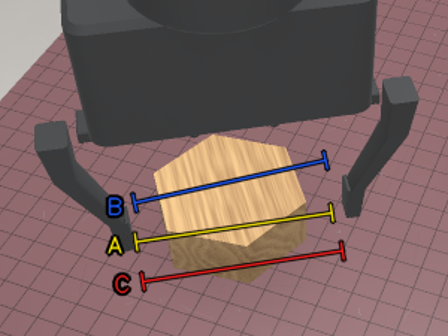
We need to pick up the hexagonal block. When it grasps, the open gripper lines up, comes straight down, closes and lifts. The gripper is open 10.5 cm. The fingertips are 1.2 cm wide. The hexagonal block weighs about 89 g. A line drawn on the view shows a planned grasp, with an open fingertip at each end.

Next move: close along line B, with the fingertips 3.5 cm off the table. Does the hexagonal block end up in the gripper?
No
